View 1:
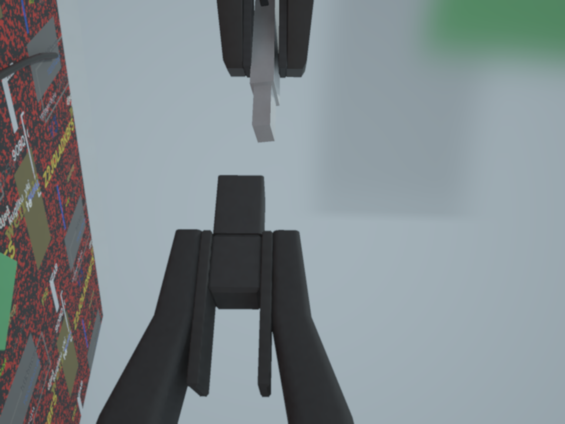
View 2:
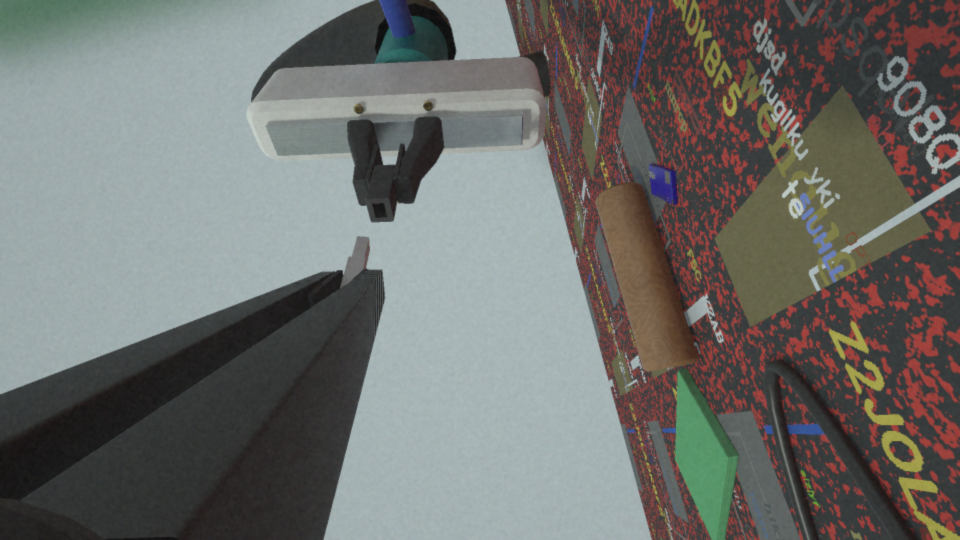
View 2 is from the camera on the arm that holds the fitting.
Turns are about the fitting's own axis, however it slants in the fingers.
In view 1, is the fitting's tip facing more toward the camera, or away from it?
Toward

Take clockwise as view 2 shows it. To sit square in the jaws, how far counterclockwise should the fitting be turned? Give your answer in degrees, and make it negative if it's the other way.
+9.3
